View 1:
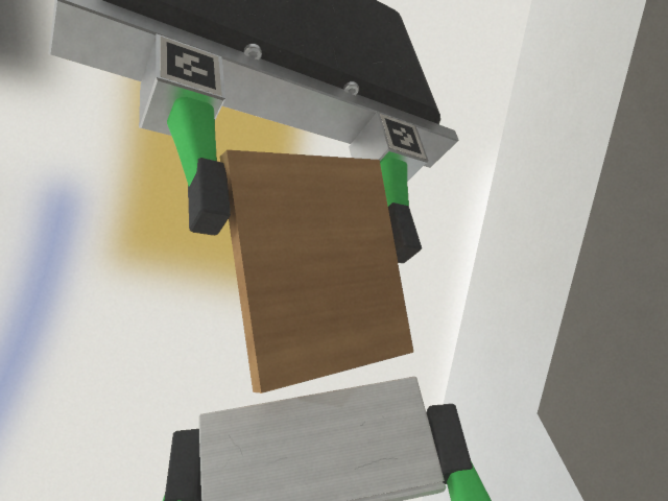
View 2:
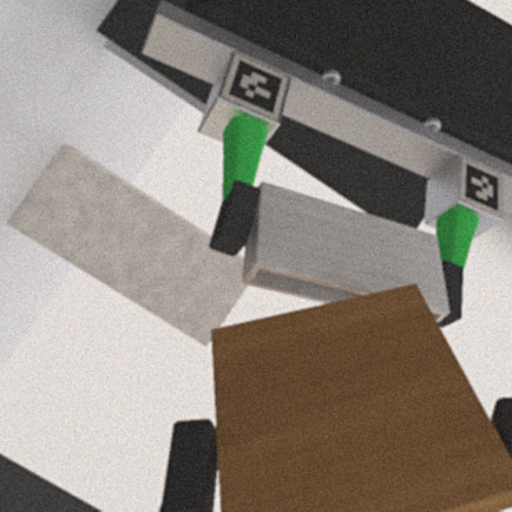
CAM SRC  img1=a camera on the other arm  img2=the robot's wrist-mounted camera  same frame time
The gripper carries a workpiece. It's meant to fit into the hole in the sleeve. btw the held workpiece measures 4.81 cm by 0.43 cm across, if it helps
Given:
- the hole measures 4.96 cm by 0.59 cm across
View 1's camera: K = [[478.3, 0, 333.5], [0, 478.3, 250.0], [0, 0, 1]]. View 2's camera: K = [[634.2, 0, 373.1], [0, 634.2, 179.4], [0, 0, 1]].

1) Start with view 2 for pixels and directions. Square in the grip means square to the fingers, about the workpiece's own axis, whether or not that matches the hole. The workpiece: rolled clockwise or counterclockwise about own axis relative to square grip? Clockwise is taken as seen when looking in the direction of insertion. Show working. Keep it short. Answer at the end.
Across its leading end, its midline runs from (212, 336) to (416, 290)
Square in the fingers, that would run from (211, 333) to (416, 292)
So it's rolled about 2° counterclockwise
So: counterclockwise
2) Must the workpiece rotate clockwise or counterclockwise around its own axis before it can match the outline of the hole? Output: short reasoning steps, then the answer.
Across its leading end, its midline runs from (212, 336) to (416, 290)
Matched to the hole, that would run from (217, 289) to (405, 332)
So it's rolled about 30° counterclockwise
So: clockwise
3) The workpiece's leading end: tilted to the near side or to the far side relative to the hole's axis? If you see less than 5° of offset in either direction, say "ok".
far side
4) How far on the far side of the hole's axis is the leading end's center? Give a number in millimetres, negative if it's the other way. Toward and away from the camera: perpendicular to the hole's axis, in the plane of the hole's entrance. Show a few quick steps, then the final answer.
View 2: leading end at (317, 312), hole at (351, 299)
View 1: leading end at (341, 370), hole at (310, 398)
Let g be the gap along the axis, d the offset away from view 2's camera, and s the offset to the right in view 2
s ≈ -8.0 mm
In view 2 it looks 2.5 mm out along the axis: 0.85 g + 0.53 d + 0.02 s = 2.5
In view 1 it looks 5.4 mm out along the axis: 0.97 g - 0.2 d + 0.11 s = 5.4
Solving: g = 5.6 mm, d = -4.0 mm
So: -4.0
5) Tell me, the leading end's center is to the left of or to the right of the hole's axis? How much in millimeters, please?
8.0 mm left
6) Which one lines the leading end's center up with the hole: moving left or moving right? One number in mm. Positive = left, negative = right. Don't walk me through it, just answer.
-8.0
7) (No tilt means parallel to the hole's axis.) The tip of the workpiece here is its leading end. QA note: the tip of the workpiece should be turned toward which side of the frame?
Right
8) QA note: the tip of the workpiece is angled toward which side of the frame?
Left
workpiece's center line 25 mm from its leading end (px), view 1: (326, 274)
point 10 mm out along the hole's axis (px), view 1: (304, 359)
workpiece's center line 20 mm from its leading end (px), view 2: (335, 372)
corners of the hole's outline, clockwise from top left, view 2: (259, 269), (442, 314), (429, 325), (249, 282)
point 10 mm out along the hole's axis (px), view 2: (352, 336)
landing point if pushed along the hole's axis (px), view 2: (317, 291)
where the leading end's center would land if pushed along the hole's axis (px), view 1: (345, 392)
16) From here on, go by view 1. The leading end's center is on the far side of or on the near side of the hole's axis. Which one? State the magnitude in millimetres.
0.6 mm to the far side
